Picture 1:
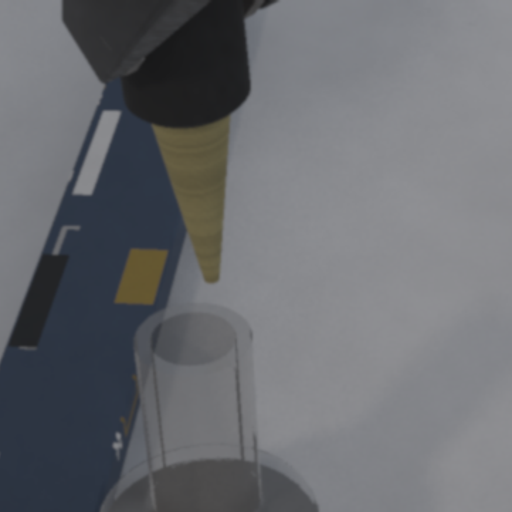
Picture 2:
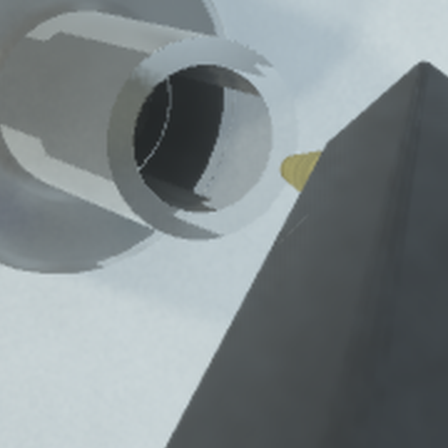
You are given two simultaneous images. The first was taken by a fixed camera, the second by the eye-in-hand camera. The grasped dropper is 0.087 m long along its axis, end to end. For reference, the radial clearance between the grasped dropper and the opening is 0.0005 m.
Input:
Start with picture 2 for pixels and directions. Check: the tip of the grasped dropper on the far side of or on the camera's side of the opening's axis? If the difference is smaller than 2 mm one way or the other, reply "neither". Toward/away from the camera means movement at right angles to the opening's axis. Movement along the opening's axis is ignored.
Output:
Far side
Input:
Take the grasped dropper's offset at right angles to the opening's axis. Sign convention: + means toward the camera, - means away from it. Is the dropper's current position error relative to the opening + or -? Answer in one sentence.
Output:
The error is -.
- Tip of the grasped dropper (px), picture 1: (211, 278)
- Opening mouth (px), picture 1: (193, 338)
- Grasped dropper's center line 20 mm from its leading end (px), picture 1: (196, 159)
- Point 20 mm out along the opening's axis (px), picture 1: (182, 220)
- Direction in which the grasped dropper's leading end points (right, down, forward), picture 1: [0.06, 0.73, 0.68]
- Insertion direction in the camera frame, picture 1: [0.02, 0.75, 0.66]
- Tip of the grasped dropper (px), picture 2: (293, 169)
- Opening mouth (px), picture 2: (204, 139)
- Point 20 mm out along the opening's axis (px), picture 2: (302, 169)
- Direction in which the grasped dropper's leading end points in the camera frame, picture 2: [-0.40, -0.12, 0.91]
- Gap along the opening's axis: 7 mm
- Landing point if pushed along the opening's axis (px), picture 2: (258, 158)
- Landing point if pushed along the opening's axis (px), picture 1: (215, 319)
